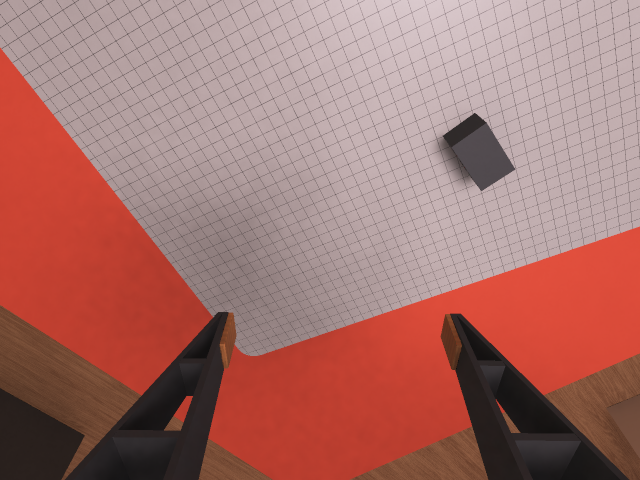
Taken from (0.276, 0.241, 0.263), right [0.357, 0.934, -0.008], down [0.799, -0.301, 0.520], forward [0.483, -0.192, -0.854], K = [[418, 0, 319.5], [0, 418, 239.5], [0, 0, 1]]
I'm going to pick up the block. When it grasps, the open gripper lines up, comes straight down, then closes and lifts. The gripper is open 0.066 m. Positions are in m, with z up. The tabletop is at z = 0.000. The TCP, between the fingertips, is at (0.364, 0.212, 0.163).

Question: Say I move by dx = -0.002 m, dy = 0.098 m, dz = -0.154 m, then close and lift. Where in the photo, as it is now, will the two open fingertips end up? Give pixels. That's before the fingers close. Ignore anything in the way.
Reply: (431, 96) and (544, 96)

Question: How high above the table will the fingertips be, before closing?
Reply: 0.009 m

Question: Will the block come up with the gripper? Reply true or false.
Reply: false
